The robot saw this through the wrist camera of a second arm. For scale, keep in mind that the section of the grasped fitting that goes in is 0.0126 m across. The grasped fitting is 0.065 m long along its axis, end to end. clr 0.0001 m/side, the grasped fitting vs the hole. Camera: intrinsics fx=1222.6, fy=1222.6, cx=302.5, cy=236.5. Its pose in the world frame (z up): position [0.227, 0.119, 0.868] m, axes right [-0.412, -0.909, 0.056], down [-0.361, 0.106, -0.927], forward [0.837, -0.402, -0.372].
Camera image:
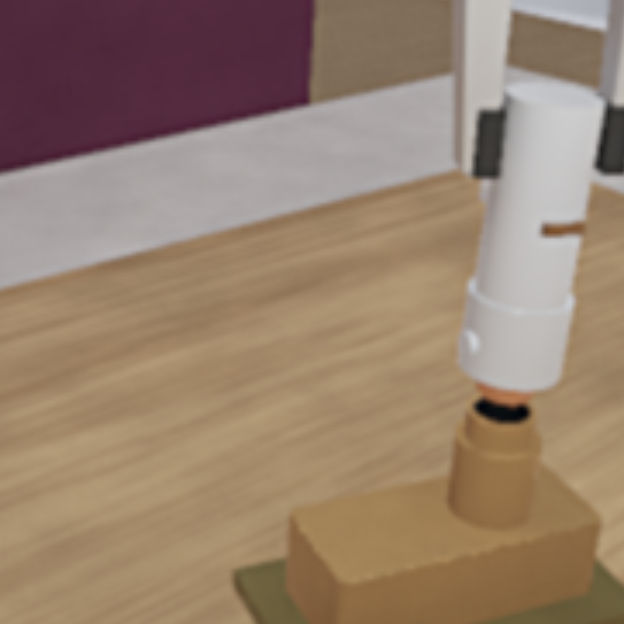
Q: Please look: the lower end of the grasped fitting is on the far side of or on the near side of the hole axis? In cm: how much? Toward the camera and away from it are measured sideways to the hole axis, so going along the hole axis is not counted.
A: near side, 1.10 cm
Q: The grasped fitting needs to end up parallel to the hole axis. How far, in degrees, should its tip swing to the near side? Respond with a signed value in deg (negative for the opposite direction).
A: -2
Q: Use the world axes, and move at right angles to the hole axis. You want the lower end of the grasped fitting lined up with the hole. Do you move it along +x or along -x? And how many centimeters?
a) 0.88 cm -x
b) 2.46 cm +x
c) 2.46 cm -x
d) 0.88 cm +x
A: d
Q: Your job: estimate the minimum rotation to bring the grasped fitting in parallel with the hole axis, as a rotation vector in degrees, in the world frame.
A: [-2, 0, 0]
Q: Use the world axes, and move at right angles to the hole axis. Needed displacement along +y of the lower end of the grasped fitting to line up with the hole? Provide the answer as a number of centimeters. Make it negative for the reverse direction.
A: -0.66
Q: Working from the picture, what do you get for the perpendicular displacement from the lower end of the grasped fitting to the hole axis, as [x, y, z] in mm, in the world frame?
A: [8.8, -6.6, 0.0]
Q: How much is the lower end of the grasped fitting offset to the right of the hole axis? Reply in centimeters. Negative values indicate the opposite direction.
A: 0.00
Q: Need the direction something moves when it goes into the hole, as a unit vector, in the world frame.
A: [0.00, 0.00, -1.00]
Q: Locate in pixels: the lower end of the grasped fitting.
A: x=504, y=390
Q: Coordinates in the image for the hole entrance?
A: x=501, y=409
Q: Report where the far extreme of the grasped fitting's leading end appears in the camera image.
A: x=505, y=378
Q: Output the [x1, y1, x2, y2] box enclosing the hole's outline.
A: [473, 395, 530, 424]
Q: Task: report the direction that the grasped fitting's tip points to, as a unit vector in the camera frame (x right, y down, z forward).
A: [-0.09, 0.93, 0.35]
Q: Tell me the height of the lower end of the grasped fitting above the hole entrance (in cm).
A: 1.06 cm
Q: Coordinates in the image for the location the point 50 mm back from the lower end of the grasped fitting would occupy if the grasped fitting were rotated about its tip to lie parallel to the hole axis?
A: x=533, y=169
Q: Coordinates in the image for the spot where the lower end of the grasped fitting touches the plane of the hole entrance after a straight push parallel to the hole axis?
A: x=498, y=434
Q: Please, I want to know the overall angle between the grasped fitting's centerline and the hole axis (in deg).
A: 2°
